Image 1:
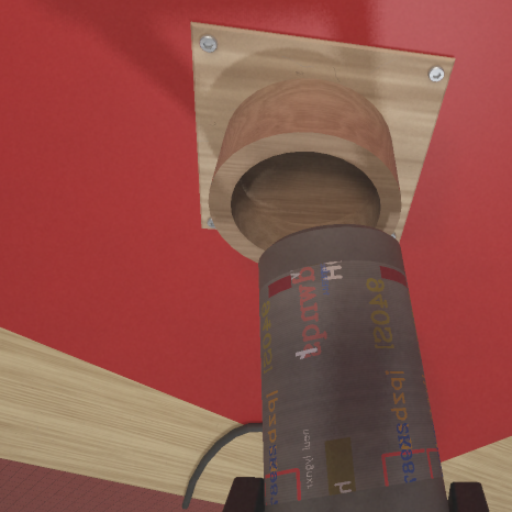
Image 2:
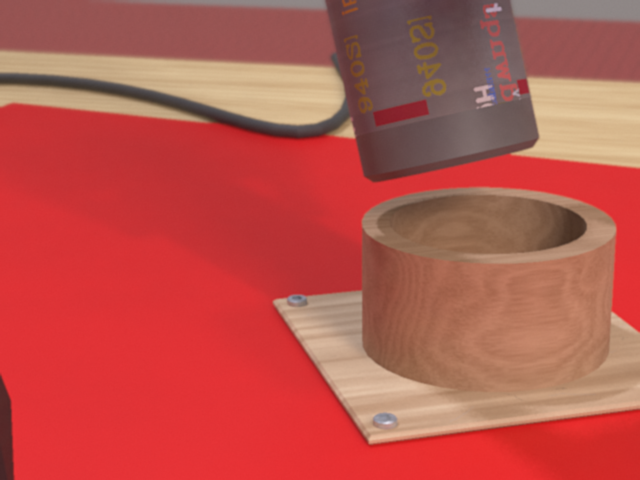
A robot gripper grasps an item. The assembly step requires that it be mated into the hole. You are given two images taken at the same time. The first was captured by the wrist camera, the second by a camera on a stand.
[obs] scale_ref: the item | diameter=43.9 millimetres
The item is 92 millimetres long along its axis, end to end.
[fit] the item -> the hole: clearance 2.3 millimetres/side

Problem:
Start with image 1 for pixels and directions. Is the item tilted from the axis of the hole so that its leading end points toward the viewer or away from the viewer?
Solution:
toward
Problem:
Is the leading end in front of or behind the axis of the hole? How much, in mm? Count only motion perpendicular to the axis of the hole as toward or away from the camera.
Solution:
behind, 4.4 mm
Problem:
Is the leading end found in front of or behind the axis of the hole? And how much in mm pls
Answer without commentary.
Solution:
behind, 4.4 mm
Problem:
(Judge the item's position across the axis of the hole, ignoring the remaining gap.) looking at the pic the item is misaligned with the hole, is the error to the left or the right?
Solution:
to the right
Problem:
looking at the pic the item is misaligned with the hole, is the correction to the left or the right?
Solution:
to the left
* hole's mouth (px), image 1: (306, 210)
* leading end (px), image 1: (330, 253)
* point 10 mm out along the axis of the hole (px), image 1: (305, 233)
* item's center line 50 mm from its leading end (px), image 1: (348, 429)
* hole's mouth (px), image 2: (487, 222)
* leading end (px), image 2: (452, 165)
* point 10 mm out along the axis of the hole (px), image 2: (488, 183)
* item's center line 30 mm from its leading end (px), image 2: (426, 44)
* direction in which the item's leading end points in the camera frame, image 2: [0.22, 0.97, 0.05]
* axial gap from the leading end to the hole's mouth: 14.4 mm
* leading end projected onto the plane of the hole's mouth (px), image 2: (451, 221)
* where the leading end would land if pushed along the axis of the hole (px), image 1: (330, 220)
